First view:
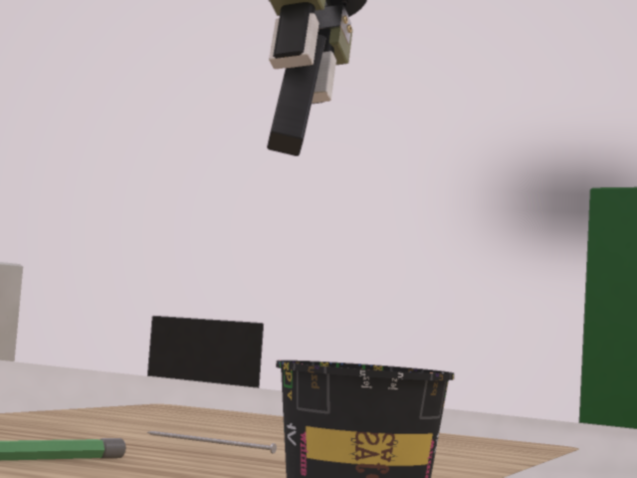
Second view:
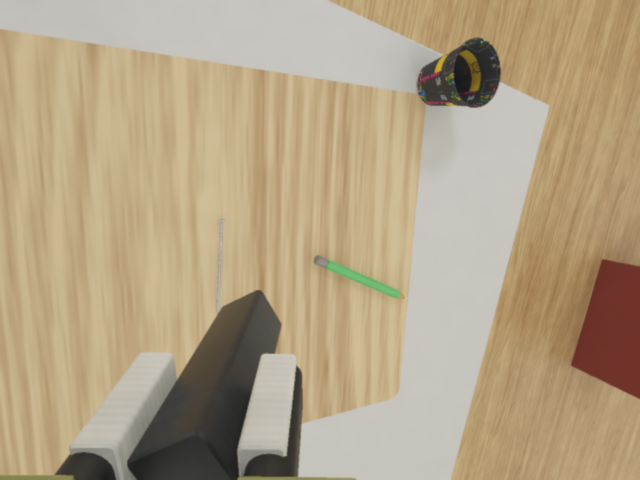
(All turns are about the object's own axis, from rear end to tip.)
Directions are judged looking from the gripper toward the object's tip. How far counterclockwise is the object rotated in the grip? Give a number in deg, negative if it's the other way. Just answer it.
28

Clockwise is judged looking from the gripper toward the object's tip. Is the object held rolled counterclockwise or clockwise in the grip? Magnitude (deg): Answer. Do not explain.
Counterclockwise, 28 degrees
